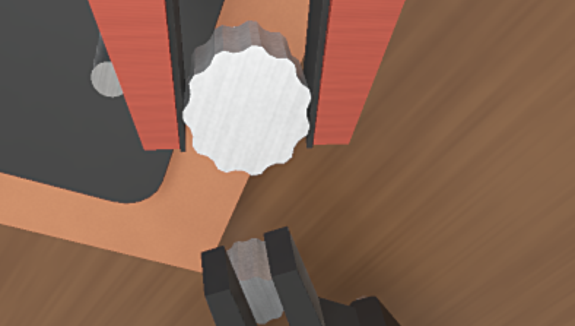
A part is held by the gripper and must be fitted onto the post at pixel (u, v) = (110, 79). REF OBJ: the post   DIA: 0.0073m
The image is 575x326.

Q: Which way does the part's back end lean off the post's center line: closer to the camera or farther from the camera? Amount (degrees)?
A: 14° closer
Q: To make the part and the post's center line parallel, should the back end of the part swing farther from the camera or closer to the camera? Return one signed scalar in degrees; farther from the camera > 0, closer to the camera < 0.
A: 14
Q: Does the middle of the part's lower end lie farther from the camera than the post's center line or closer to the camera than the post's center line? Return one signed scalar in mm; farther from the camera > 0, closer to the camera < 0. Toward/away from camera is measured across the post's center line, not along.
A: -4
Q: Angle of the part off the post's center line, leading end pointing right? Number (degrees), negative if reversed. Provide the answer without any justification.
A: 1
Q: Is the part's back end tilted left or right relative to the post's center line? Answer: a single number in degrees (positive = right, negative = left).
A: -1
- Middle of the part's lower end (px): [244, 83]
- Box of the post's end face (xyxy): [91, 62, 128, 96]
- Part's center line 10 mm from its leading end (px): [245, 100]
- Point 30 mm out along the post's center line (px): [93, 177]
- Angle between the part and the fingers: 68°
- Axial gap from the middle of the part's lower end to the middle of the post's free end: 3 mm
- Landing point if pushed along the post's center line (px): [243, 74]
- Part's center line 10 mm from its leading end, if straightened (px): [245, 113]
